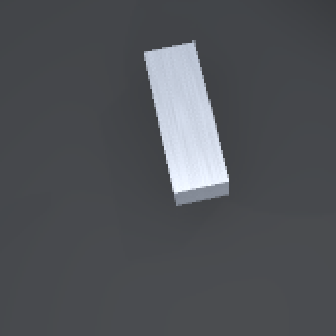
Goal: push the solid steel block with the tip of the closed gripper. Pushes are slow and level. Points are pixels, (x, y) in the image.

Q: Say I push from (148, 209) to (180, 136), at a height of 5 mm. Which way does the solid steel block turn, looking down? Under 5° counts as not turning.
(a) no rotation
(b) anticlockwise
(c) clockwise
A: b
